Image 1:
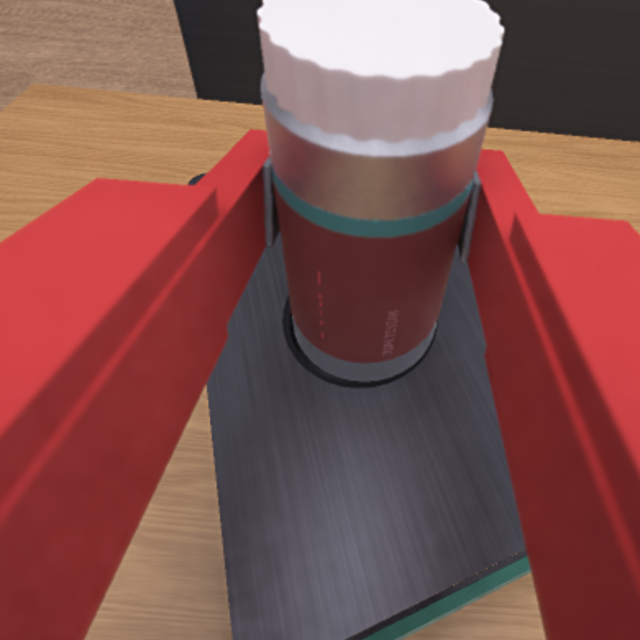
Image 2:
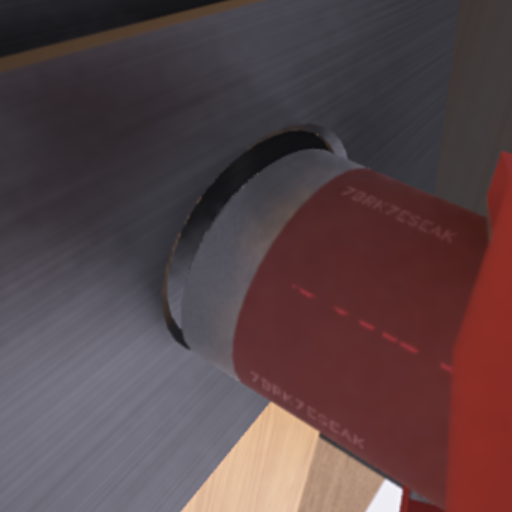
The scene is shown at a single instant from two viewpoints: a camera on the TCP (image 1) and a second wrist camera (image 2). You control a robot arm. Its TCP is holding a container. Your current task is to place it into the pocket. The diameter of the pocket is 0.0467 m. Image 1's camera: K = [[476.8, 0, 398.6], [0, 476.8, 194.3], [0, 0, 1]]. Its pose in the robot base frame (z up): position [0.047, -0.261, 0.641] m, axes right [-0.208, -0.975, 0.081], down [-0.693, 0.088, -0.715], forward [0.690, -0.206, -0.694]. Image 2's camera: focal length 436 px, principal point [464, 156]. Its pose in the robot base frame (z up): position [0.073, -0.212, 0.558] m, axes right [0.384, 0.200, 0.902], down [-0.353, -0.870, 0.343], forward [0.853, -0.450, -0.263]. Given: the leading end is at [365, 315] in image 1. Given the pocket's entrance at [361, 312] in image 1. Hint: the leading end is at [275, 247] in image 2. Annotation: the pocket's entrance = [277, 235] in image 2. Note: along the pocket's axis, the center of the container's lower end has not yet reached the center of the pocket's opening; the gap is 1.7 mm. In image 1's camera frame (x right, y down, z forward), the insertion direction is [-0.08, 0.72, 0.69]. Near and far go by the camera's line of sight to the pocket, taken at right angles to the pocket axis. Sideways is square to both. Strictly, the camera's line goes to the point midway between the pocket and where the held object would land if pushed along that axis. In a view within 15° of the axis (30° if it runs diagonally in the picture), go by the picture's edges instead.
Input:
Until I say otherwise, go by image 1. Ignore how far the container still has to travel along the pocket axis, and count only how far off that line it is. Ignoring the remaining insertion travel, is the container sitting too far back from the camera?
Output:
No.

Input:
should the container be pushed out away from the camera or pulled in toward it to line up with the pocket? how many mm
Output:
pushed out away from the camera, 2.1 mm

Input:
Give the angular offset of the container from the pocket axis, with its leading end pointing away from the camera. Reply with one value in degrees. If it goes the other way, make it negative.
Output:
0

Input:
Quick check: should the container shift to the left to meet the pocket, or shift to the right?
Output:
It should shift to the left.

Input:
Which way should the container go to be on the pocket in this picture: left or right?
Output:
left

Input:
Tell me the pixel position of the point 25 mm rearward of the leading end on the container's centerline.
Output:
[367, 268]

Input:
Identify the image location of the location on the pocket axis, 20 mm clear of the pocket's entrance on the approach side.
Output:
[363, 276]

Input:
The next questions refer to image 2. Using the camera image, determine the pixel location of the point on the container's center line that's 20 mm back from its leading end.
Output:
[354, 287]

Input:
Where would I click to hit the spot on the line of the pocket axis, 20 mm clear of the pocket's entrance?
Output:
[355, 274]

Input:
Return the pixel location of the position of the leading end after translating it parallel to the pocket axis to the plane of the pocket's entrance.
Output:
[269, 244]

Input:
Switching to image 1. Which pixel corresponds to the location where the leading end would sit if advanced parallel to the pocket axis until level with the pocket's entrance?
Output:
[365, 318]
